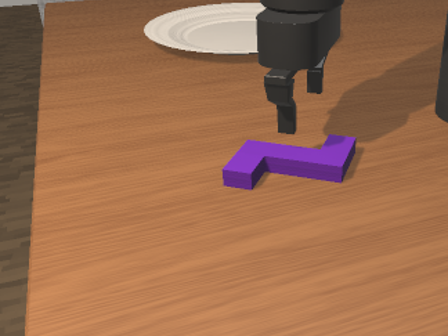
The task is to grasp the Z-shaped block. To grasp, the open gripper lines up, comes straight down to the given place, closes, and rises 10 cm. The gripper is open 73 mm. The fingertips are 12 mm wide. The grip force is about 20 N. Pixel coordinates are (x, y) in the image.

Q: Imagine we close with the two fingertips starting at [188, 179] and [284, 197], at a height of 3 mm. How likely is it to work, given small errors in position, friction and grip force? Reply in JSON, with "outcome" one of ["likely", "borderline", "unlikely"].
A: {"outcome": "borderline"}
